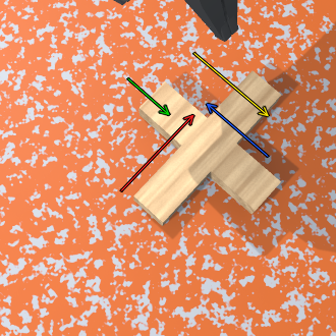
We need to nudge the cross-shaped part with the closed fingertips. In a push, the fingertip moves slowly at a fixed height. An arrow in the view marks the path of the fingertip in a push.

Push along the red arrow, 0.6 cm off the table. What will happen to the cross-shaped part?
It slides, and turns clockwise by about 30° (seen from above).
